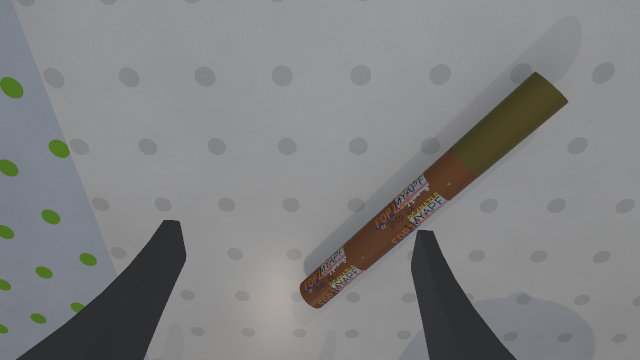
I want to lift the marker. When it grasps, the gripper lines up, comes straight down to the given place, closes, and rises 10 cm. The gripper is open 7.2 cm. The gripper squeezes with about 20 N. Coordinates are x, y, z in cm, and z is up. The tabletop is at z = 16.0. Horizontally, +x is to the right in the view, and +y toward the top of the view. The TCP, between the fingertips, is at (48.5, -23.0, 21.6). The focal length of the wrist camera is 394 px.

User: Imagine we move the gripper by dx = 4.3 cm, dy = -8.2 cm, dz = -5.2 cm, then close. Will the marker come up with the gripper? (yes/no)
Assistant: no
